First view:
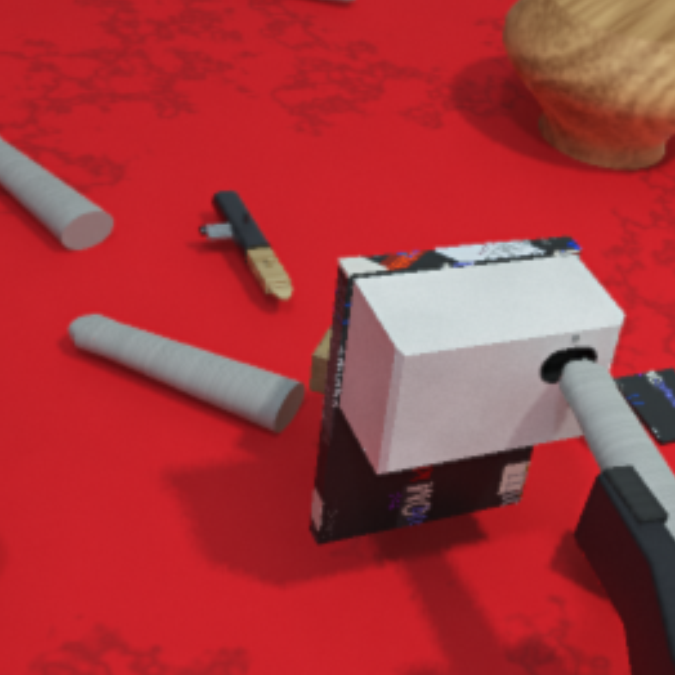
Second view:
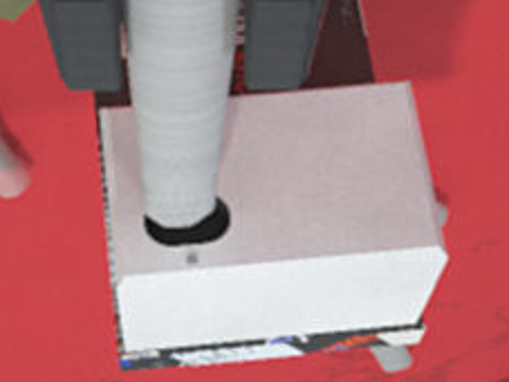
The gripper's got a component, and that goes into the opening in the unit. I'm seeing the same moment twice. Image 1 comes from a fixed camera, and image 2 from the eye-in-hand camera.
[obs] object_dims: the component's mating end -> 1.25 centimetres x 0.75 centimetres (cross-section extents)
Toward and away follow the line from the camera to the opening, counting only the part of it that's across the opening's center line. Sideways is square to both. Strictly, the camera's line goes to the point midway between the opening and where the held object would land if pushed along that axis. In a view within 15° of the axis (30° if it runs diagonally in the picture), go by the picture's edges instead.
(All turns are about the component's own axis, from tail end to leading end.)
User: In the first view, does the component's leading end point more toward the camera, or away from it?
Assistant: away
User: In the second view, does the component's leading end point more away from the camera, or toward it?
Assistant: away
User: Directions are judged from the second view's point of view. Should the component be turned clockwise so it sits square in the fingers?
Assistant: yes
